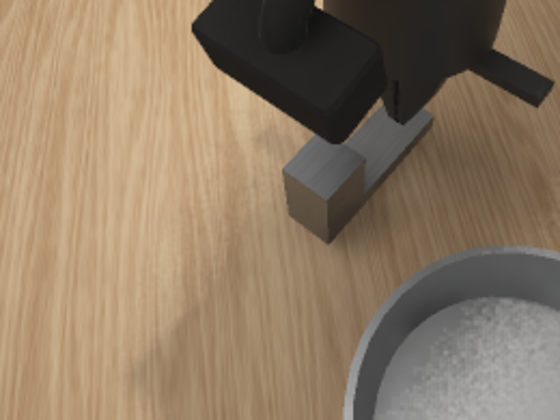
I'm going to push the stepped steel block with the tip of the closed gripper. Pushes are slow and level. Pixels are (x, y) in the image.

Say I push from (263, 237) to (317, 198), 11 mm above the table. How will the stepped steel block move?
It slides along with almost no turn.
